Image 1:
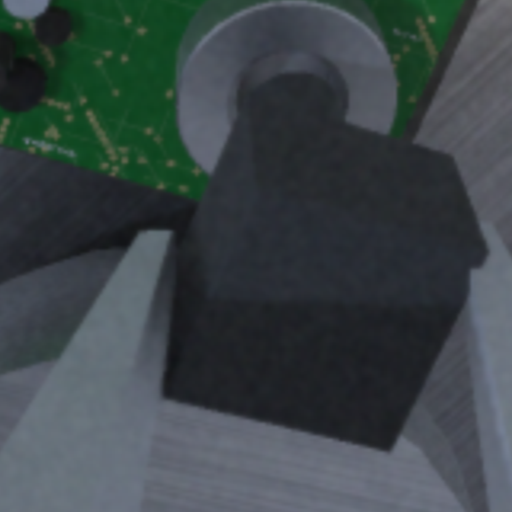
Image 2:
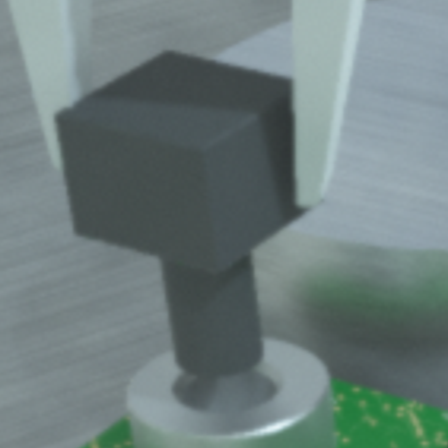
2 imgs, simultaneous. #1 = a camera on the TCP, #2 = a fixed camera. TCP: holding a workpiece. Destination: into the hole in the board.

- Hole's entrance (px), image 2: (228, 384)
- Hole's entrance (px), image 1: (288, 103)
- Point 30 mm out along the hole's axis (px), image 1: (308, 241)
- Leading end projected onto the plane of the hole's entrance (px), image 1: (290, 95)
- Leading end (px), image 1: (293, 116)
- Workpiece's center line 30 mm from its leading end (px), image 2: (192, 164)
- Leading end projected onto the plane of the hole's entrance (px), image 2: (224, 388)
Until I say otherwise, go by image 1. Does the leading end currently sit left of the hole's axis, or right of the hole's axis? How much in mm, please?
Right, 0.5 mm
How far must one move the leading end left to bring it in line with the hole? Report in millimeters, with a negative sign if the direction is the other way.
0.5
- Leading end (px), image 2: (219, 355)
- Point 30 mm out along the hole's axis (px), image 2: (202, 197)
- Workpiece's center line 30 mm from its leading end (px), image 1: (316, 263)
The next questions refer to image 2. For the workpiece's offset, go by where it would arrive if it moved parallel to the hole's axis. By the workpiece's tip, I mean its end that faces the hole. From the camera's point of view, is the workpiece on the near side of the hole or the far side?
The near side.
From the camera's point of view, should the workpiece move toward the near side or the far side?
Toward the far side.
